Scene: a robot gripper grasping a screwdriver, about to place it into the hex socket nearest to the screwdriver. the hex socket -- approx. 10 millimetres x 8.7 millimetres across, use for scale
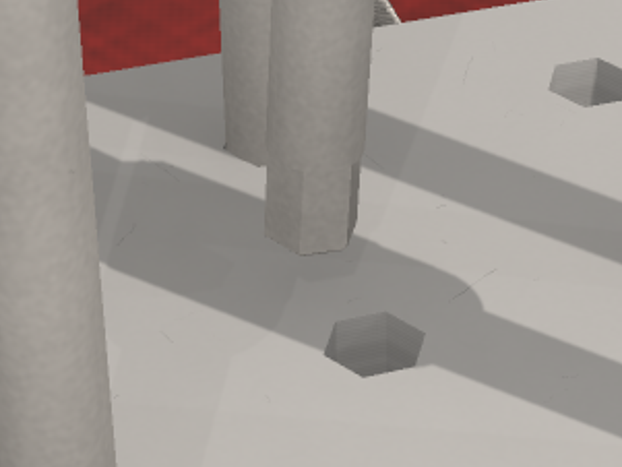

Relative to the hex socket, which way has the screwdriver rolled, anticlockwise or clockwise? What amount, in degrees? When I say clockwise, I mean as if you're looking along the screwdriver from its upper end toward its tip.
0 degrees
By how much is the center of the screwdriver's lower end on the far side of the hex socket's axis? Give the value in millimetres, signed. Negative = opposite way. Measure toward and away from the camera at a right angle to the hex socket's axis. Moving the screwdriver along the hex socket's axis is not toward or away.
9.5
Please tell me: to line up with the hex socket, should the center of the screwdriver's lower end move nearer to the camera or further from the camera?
nearer
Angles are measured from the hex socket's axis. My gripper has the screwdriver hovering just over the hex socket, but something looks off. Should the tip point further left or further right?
Further right.
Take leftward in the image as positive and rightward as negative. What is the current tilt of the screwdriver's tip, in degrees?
4°
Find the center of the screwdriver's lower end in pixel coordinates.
[310, 233]
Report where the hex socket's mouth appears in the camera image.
[374, 344]
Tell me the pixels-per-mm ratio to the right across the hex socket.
10.7
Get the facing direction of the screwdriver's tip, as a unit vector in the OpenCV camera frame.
[-0.11, 0.82, 0.56]
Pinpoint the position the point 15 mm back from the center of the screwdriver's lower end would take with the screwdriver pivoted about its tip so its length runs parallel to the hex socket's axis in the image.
[307, 101]
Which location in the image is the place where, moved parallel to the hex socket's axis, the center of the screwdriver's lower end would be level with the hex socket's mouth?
[311, 282]
